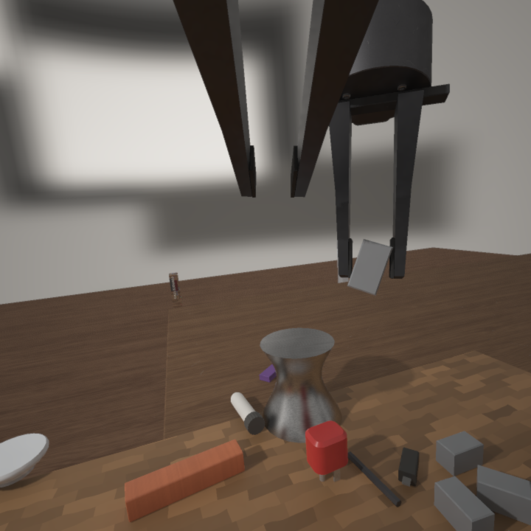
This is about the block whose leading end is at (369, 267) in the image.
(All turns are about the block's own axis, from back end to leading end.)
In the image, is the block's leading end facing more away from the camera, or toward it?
toward
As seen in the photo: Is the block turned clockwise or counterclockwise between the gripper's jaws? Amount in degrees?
18 degrees clockwise
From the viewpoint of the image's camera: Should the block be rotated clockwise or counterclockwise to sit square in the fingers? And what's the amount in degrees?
18 degrees counterclockwise
